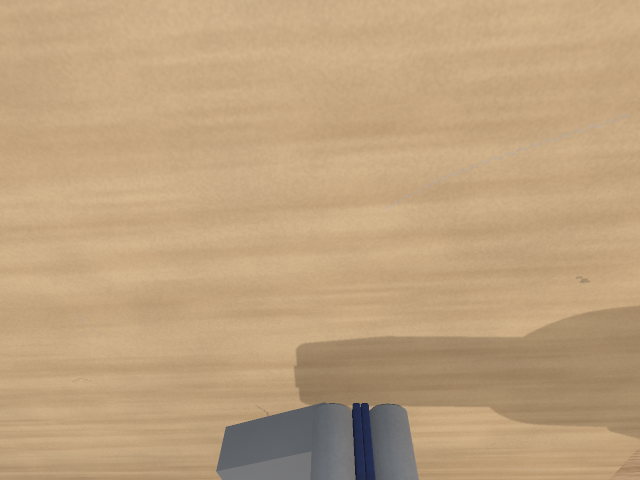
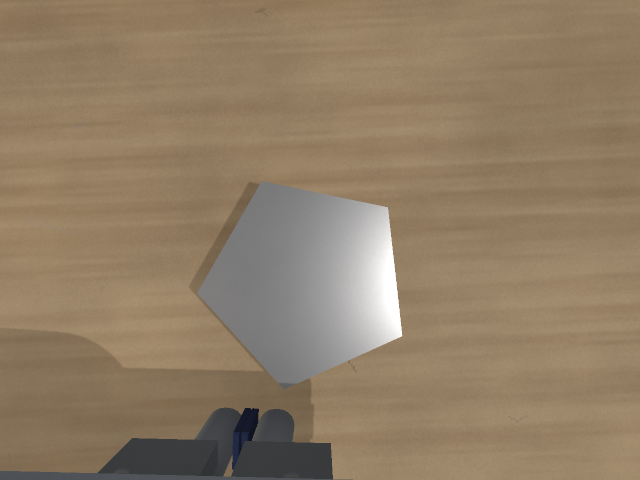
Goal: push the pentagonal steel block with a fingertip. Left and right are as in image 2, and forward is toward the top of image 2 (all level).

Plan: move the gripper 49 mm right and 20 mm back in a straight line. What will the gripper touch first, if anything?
Nothing
